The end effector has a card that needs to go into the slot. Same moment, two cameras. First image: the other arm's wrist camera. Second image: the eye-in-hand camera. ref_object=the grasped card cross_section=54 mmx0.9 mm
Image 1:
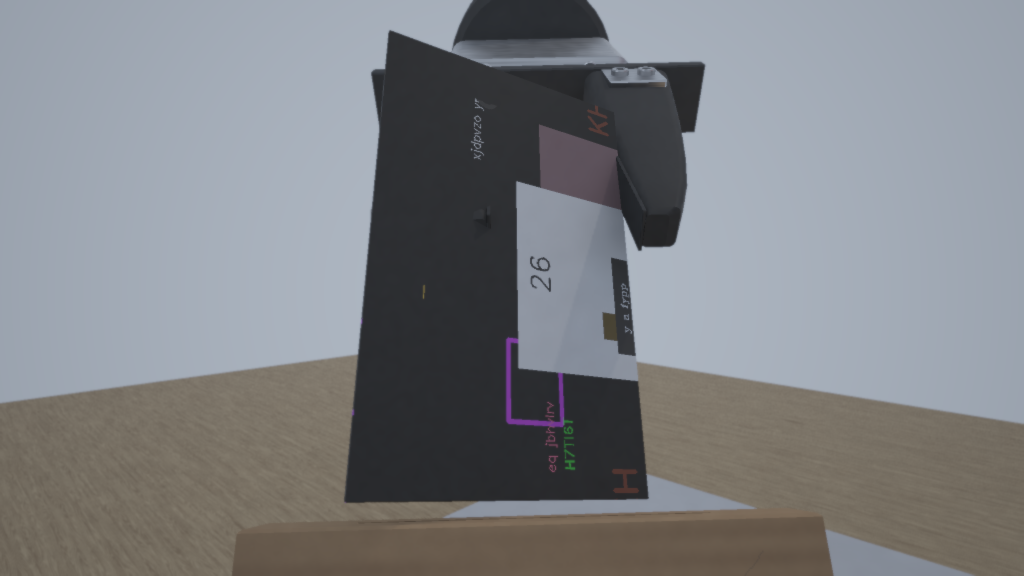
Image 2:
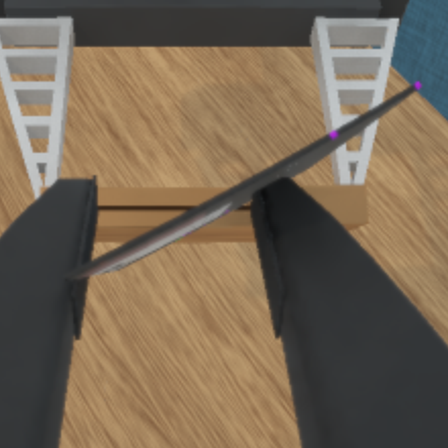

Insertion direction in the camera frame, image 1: [0.03, 0.95, -0.30]
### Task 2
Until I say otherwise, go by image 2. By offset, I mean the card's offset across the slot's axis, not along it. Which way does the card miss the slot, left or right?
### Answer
right
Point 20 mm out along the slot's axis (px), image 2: [208, 196]
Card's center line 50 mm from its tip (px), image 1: [513, 223]
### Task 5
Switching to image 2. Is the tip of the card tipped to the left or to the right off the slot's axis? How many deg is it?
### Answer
Right, 1.0°
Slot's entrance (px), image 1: [534, 517]
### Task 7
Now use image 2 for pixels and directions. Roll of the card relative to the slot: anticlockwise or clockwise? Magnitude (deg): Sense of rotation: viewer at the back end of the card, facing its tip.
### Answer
Anticlockwise, 27.7°
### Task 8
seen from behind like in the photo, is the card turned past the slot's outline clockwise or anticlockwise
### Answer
anticlockwise
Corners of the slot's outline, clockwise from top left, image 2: [99, 205], [305, 203], [305, 209], [99, 210]
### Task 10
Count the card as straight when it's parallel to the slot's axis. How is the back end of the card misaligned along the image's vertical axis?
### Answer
Tilted down
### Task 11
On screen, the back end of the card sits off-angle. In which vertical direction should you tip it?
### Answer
Up
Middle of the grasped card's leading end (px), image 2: [214, 218]
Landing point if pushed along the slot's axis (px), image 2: [214, 219]
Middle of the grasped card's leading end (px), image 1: [515, 501]
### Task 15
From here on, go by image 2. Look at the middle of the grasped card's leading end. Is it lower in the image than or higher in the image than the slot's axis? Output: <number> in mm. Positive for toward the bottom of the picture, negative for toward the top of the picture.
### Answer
2.9
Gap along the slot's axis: 2.3 mm
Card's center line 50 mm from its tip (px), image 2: [230, 202]
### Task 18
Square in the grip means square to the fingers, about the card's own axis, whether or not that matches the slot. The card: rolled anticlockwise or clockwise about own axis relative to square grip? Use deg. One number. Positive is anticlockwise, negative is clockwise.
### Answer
27.7
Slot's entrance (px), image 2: [203, 208]
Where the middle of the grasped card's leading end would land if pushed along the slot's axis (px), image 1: [516, 516]
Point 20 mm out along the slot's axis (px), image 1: [529, 387]
